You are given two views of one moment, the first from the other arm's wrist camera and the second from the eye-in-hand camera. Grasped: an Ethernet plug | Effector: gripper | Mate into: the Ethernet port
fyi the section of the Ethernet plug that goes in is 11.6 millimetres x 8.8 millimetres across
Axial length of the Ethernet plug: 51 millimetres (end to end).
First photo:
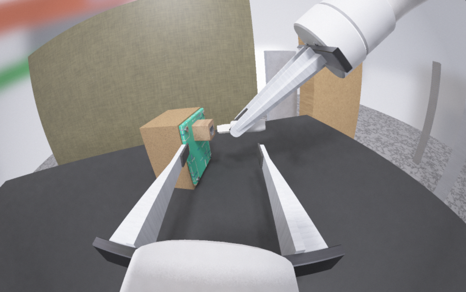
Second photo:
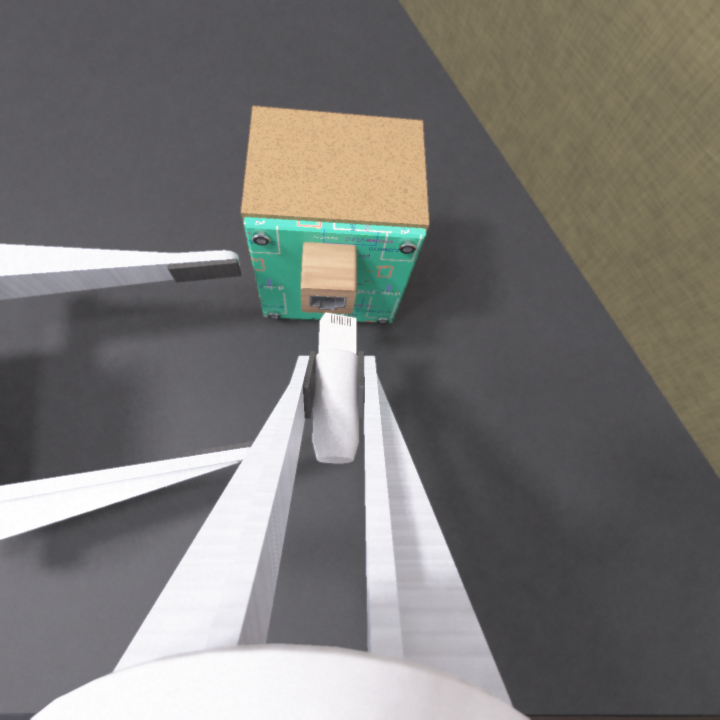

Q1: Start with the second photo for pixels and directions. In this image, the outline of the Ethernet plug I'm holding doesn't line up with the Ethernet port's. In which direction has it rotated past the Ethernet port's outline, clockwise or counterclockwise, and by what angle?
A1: Clockwise, 15.8°.
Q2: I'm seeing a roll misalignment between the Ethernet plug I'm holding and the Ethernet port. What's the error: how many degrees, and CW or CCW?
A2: 15.8° CW
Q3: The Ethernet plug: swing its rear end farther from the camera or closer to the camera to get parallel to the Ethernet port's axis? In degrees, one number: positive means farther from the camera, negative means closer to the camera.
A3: 3.3
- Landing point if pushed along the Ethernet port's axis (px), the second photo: (338, 302)
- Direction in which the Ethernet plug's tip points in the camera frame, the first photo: [-0.97, 0.05, 0.23]
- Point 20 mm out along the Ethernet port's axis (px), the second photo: (326, 352)
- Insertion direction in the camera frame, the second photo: [0.00, -0.94, 0.35]
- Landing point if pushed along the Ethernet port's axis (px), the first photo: (212, 128)
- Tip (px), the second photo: (338, 319)
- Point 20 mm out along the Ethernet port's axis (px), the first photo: (229, 129)
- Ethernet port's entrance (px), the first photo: (211, 129)
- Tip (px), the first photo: (218, 128)
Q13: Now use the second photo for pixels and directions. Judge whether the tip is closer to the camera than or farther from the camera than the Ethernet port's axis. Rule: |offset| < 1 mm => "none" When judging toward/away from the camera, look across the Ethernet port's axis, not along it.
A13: none
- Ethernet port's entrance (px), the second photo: (327, 301)
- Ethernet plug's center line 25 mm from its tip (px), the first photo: (240, 126)
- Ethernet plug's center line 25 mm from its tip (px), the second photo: (336, 383)
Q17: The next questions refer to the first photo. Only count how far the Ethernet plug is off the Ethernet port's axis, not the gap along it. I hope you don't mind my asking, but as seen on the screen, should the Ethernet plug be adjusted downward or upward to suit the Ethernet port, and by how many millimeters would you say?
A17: Downward, 1.3 mm
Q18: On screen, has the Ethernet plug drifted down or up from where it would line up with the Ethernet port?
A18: Up
